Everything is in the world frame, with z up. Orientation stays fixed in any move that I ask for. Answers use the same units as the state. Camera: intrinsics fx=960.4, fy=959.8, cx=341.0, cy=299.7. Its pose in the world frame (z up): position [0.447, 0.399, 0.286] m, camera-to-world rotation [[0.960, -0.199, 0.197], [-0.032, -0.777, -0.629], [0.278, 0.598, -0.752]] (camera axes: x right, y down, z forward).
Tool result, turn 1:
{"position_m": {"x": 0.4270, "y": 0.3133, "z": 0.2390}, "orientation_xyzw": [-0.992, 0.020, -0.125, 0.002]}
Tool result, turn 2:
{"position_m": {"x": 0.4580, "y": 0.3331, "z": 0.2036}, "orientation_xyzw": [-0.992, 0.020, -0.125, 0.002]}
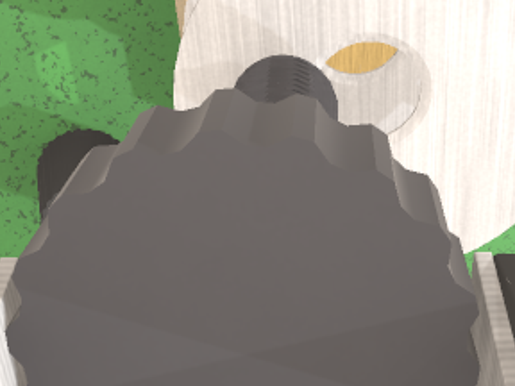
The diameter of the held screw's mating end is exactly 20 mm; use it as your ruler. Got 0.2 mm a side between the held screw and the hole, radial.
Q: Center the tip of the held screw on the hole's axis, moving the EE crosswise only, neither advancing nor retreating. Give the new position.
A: {"x": 0.4735, "y": 0.3313, "z": 0.2071}
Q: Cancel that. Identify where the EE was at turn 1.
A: {"x": 0.4270, "y": 0.3133, "z": 0.2390}
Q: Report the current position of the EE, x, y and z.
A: {"x": 0.4580, "y": 0.3331, "z": 0.2036}
